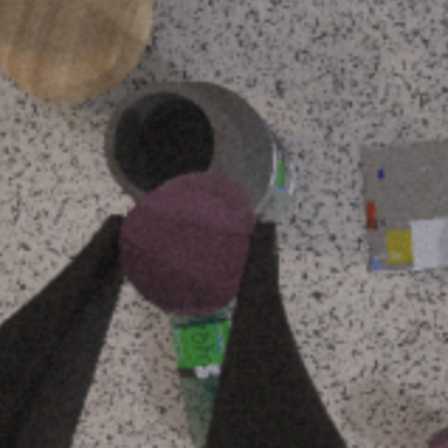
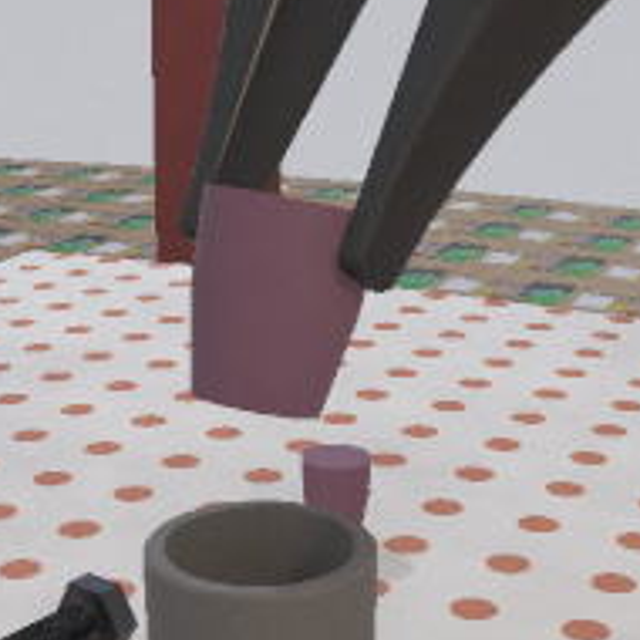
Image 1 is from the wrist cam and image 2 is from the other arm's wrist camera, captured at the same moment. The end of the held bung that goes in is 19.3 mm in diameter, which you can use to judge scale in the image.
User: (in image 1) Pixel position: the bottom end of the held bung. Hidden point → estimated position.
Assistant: (212, 212)

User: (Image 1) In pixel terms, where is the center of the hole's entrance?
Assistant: (163, 143)

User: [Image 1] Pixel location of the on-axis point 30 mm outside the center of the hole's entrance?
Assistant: (119, 123)

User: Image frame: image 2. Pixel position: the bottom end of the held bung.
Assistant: (254, 405)

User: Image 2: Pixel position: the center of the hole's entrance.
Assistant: (260, 544)

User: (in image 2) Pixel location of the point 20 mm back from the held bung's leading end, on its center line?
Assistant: (288, 231)

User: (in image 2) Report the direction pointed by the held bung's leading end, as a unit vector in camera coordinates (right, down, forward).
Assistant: [-0.19, 0.97, 0.17]

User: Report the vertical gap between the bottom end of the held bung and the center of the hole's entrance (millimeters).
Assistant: 9 mm

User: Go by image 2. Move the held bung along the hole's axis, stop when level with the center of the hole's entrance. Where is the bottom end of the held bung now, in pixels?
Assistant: (255, 482)

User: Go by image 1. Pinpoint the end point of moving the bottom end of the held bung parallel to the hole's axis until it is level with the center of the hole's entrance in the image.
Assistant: (221, 212)

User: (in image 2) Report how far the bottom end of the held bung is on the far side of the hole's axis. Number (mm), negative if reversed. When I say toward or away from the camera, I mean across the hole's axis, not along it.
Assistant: 17

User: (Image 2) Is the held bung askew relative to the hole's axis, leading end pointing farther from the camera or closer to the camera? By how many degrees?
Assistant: Closer, 12°

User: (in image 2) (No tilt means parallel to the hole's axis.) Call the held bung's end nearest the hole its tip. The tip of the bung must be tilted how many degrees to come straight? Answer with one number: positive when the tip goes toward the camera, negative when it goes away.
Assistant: -12°

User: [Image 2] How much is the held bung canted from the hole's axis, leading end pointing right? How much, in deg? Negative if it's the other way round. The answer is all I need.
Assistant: -11
